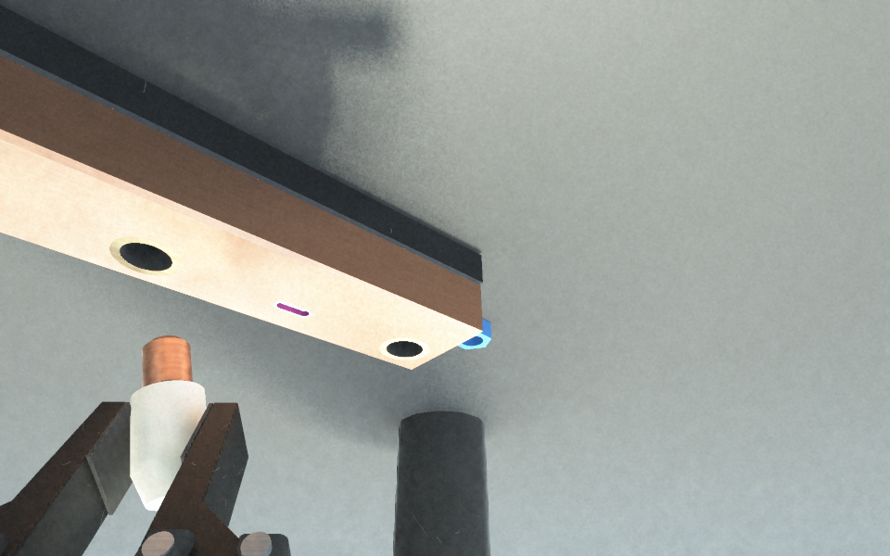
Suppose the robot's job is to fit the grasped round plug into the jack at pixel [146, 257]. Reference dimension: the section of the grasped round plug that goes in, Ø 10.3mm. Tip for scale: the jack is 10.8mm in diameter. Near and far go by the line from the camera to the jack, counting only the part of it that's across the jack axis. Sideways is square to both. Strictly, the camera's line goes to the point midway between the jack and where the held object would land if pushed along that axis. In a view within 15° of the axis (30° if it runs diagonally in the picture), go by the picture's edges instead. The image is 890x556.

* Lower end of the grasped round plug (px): (166, 343)
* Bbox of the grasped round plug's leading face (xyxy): [149, 335, 182, 350]
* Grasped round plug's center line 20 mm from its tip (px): (169, 420)
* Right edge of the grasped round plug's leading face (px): (182, 343)
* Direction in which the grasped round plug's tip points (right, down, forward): [-0.30, -0.80, 0.52]
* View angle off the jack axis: 58.8°
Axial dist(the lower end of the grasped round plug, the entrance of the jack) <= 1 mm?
No
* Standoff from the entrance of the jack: 11.3 mm
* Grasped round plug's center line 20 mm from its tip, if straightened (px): (141, 424)
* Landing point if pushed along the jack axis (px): (178, 303)
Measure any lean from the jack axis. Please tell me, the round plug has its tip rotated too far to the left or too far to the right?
Too far to the left.
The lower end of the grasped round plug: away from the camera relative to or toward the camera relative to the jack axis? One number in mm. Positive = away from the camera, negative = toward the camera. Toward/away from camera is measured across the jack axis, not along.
+17.2
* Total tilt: 17.2°
